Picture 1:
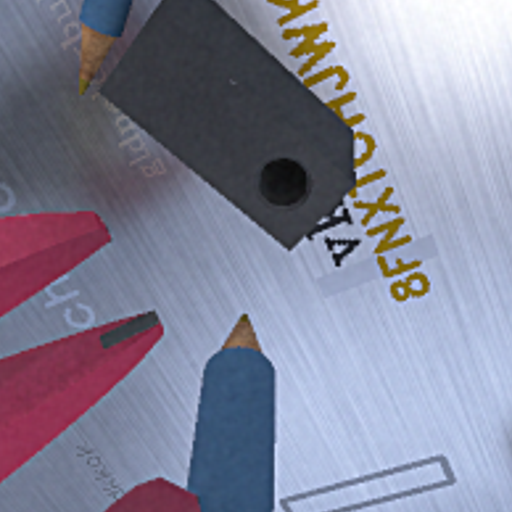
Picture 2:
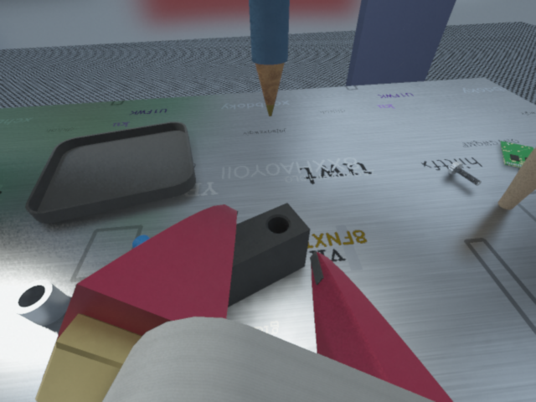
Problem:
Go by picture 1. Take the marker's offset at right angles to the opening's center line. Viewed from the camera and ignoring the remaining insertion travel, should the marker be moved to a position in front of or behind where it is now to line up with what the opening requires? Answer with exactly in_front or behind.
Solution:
behind
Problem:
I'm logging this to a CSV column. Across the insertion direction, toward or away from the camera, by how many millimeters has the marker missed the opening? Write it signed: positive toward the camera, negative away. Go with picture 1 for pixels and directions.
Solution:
2.1
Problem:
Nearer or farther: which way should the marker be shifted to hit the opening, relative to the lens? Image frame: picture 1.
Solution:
Farther
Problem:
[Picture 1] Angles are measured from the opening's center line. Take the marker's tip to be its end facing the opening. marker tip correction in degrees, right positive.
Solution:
3
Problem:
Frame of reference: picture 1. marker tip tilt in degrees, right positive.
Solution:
-3
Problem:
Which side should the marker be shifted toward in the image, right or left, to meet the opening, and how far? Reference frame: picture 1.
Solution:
Right, 4.2 mm
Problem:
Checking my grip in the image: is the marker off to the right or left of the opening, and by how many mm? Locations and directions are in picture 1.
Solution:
Left, 4.2 mm
